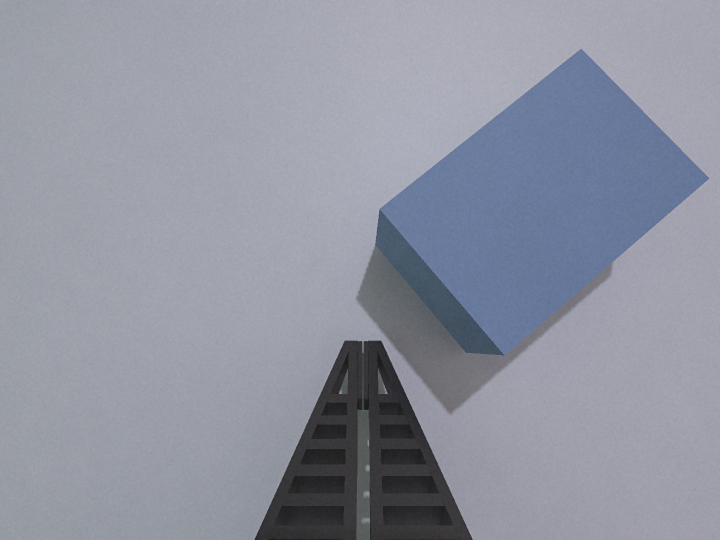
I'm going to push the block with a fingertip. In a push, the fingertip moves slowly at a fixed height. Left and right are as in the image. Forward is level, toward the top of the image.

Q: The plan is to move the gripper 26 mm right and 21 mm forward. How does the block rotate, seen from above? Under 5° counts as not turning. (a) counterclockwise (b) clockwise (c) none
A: c
